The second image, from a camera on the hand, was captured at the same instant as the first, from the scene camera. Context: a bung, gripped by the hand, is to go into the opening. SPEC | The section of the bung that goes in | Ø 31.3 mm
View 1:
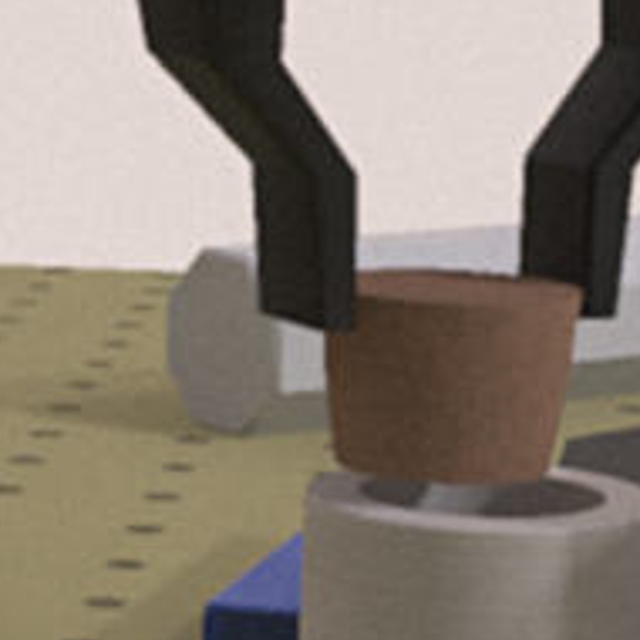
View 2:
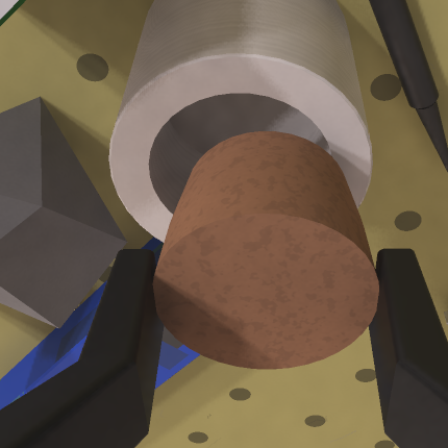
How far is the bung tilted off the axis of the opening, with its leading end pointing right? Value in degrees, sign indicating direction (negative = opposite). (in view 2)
1
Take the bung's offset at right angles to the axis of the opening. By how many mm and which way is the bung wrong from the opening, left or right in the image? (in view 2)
5 mm right
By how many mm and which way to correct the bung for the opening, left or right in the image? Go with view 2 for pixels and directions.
5 mm left
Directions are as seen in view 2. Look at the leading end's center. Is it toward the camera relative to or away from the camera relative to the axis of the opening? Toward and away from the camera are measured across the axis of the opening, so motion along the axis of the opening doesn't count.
Away
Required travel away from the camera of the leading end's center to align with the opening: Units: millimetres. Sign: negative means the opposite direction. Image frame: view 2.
-3
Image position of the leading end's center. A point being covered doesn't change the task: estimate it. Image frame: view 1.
[441, 464]
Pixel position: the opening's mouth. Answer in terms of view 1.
[482, 493]
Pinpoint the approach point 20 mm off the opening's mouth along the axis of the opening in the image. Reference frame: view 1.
[488, 339]
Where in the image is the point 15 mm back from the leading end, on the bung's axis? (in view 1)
[447, 349]
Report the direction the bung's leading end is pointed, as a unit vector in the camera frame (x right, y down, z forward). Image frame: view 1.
[-0.03, 0.99, 0.15]
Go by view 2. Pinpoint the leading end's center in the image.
[267, 197]
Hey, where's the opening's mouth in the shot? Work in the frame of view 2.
[241, 172]
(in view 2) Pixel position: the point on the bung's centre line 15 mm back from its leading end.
[266, 259]
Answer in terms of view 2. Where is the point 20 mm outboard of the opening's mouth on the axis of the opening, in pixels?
[237, 252]
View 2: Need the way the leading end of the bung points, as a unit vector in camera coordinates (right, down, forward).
[0.01, -0.62, 0.78]
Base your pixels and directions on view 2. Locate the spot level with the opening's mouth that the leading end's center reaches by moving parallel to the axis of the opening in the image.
[267, 184]
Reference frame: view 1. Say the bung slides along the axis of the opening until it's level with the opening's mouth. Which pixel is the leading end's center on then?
[440, 491]
